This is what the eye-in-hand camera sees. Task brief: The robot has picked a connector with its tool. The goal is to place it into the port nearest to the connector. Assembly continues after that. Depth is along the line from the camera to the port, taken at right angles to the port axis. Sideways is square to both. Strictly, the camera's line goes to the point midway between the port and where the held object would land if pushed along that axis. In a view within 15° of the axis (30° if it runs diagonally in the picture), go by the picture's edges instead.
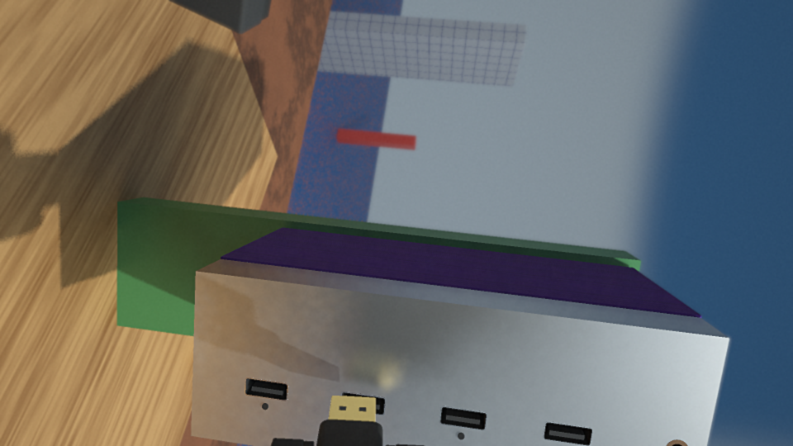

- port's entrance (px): (362, 403)
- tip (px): (353, 403)
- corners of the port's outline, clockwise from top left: (342, 392), (385, 398), (383, 415), (340, 408)
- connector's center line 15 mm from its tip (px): (350, 439)
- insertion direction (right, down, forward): [0.12, -0.15, 0.98]
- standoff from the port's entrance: 7 mm
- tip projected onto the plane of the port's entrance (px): (358, 390)
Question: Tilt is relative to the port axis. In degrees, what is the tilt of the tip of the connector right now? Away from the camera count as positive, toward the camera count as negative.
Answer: -3.1°
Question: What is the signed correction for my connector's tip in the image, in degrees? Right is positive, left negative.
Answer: 10.5°
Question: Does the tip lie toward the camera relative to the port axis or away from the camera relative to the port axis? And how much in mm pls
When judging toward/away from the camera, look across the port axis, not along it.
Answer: toward, 3 mm
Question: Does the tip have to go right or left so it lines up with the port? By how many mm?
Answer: right, 3 mm
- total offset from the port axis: 4 mm
